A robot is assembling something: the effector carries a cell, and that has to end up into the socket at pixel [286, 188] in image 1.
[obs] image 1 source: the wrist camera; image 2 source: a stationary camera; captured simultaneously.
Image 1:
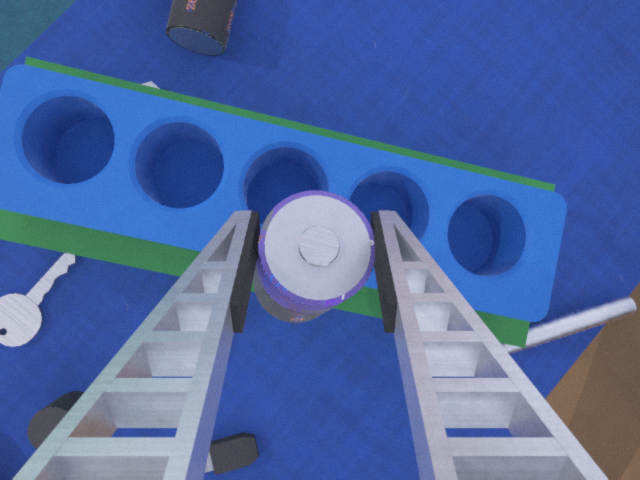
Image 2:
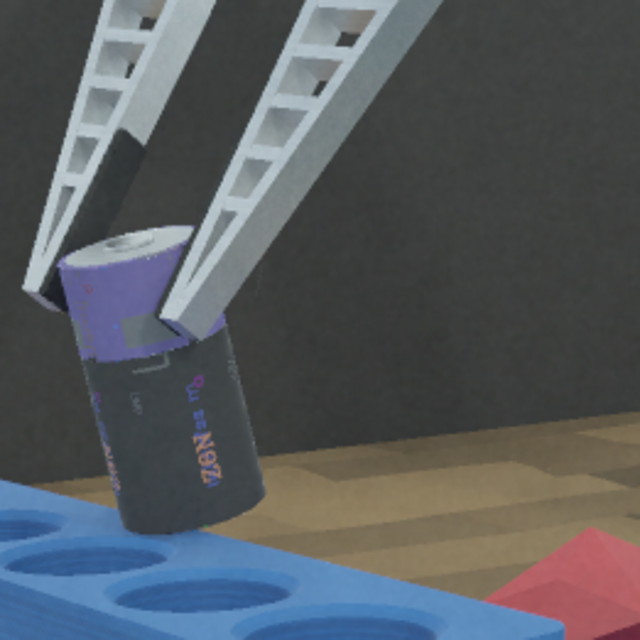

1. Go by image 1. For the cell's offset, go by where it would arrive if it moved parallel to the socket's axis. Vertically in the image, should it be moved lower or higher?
Higher

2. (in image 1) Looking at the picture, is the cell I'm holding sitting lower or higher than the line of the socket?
lower

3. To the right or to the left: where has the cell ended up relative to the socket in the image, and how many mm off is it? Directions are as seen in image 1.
To the right, 3.4 mm

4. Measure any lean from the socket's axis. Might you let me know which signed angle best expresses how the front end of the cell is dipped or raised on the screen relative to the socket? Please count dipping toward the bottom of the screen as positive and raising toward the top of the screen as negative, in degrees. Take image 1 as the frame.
+11°

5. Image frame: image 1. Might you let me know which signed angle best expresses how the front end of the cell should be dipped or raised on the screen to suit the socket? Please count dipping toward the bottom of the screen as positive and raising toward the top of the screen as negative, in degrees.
-11°

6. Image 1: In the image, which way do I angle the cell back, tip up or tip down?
Tip up

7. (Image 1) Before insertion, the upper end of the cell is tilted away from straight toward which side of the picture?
Right

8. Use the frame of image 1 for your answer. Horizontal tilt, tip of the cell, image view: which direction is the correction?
Right

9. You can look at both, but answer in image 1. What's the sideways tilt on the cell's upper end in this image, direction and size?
Right, 3°
